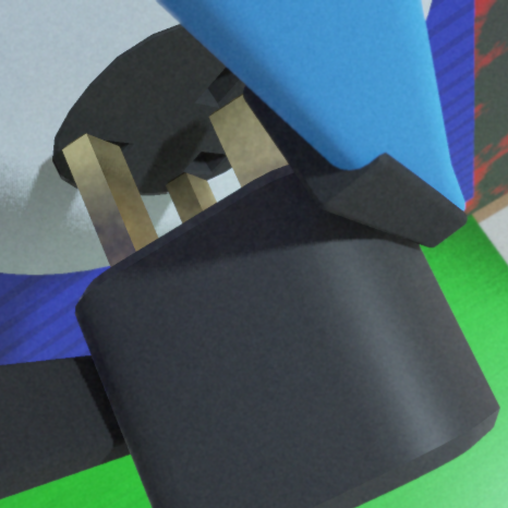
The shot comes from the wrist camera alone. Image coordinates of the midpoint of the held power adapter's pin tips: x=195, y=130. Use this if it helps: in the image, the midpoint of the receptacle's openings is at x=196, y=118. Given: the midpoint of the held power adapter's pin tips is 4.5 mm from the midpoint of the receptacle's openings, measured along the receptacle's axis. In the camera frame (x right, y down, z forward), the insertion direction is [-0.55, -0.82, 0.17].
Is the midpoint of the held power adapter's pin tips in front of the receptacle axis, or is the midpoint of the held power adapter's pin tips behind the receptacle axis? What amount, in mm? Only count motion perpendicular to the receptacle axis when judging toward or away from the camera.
5 mm in front
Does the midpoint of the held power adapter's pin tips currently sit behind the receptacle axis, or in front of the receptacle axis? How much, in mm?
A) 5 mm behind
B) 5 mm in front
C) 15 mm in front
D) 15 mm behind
B
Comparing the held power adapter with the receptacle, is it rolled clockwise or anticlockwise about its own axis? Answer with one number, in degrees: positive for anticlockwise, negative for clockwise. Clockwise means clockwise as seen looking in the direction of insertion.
-13
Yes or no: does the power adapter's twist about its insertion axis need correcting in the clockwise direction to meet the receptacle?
No
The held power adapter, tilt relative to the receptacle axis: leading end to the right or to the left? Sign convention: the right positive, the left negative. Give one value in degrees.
8
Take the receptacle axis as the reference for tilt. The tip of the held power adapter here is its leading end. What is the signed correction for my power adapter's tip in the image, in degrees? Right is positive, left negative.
-8°
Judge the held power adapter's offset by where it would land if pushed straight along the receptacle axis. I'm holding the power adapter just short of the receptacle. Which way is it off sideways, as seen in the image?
Left.
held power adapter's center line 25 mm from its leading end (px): x=265, y=286
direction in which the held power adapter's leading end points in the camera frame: [-0.43, -0.89, 0.17]
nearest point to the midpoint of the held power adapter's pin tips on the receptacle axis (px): x=211, y=141
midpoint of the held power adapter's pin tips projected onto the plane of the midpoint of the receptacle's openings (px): x=179, y=106
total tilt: 8 degrees
